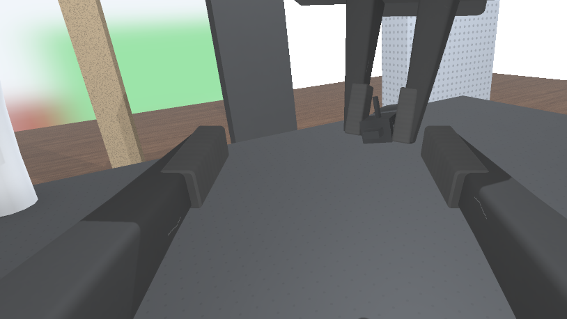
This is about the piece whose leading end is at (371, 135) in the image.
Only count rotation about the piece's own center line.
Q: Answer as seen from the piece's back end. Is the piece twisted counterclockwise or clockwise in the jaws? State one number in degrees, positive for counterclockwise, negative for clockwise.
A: -13

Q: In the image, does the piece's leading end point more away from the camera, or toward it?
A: toward

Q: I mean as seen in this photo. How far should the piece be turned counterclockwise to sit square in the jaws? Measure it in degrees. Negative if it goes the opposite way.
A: -13

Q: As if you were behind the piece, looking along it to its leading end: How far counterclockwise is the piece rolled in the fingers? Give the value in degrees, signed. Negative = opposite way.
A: -13
